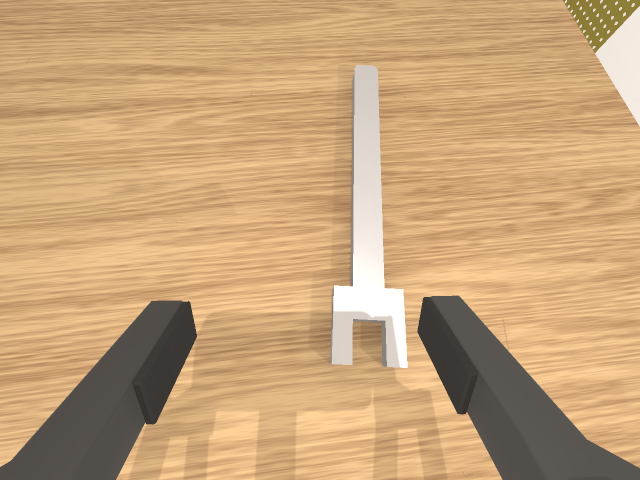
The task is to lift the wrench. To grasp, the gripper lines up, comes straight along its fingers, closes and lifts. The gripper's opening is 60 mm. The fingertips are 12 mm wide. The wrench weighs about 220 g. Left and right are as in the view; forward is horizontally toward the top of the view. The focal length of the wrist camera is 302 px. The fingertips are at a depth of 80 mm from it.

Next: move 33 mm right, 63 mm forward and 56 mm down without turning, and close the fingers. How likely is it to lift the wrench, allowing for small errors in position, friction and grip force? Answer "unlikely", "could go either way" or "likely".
could go either way

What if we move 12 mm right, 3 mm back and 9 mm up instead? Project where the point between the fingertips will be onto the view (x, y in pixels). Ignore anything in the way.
[360, 325]

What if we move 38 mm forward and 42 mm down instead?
[309, 239]

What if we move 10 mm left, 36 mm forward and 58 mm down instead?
[288, 256]

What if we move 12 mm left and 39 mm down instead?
[277, 328]

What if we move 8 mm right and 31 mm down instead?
[329, 326]

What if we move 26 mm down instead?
[307, 326]

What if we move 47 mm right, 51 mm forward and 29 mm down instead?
[421, 200]

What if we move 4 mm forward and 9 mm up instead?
[308, 294]
